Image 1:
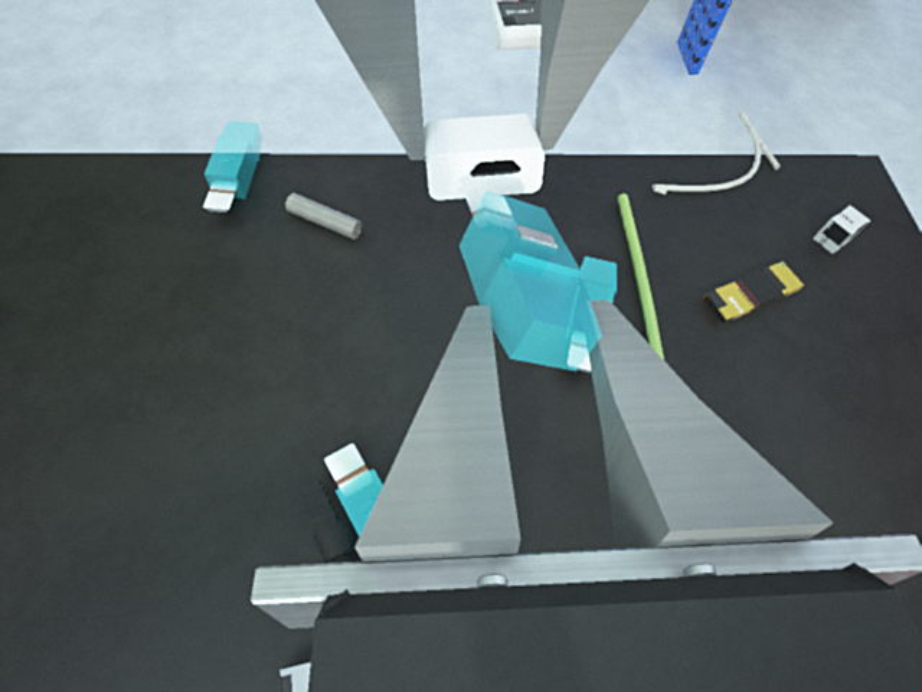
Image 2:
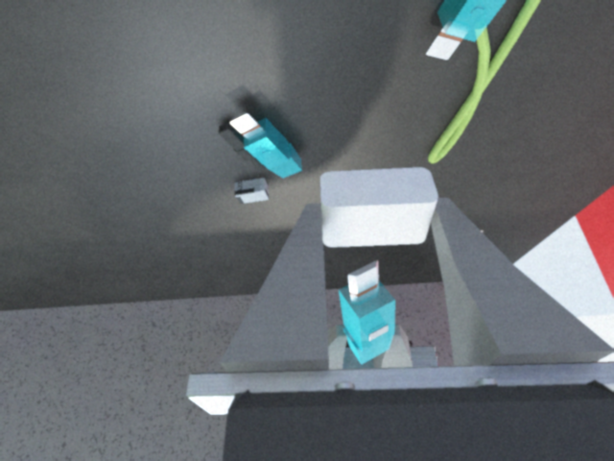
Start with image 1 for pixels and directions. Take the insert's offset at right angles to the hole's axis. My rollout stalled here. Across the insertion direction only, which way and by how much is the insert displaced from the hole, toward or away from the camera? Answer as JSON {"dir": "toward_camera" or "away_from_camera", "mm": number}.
{"dir": "toward_camera", "mm": 5.1}
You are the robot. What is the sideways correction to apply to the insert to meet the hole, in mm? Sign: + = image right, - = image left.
+4.9 mm
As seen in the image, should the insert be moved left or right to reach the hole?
Right
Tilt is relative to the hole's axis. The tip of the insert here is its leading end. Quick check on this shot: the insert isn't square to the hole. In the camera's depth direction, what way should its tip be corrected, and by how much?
Toward the camera, 5°
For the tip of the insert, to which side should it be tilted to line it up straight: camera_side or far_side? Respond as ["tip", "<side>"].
["tip", "camera_side"]
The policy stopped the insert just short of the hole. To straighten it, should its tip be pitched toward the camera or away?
Its tip should be pitched toward the camera.
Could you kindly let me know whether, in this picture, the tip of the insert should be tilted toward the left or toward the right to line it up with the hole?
The tip should be tilted toward the right.
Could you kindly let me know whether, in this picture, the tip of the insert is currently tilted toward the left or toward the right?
The tip is tilted toward the left.
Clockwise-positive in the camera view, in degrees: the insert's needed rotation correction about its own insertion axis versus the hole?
-26°
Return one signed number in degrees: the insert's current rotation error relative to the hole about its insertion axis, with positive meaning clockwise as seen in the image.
26
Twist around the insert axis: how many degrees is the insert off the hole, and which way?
26°, clockwise
